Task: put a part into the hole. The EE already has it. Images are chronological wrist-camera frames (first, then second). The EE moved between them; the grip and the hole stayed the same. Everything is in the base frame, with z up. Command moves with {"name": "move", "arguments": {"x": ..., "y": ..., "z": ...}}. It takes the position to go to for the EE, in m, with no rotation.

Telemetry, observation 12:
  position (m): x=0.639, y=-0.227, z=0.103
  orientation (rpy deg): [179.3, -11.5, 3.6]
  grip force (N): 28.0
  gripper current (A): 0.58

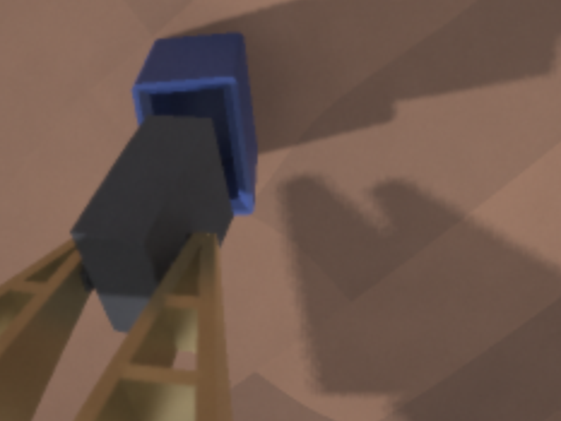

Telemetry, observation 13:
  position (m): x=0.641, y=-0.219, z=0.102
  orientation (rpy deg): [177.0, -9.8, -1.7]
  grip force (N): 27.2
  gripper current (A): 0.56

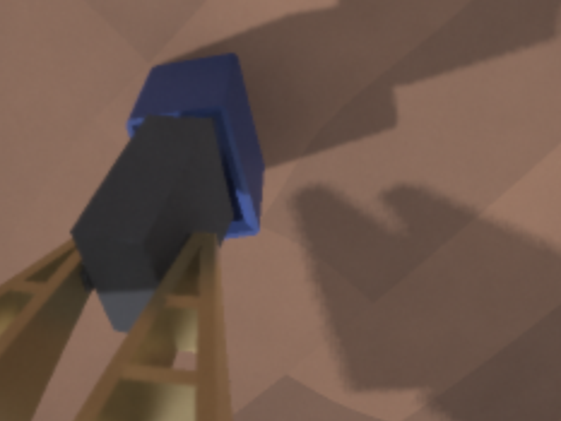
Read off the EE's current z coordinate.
0.102
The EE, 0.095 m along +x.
{"name": "move", "arguments": {"x": 0.736, "y": -0.219, "z": 0.102}}
